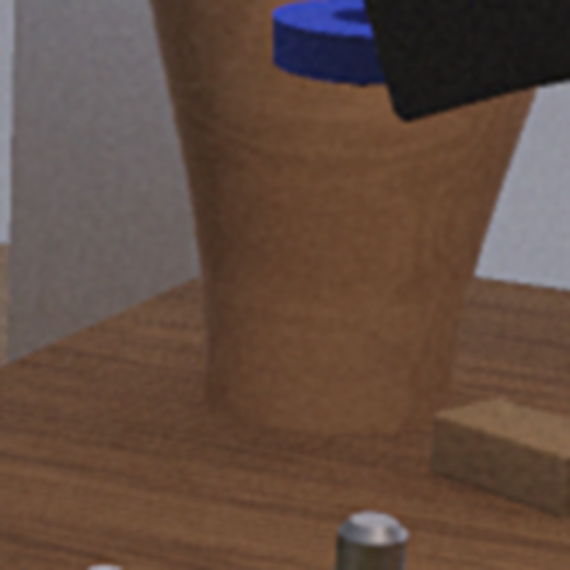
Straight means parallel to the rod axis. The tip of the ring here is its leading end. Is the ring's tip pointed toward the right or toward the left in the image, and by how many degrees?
Toward the right, 3°

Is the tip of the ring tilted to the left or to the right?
The tip is tilted to the right.

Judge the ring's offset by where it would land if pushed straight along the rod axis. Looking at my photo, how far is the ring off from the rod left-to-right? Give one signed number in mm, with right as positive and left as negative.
-5 mm

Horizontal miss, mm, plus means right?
-5 mm

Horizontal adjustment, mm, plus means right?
5 mm

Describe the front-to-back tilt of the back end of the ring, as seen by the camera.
Leaning toward the camera

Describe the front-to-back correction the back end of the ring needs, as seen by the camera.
Leaning away from the camera
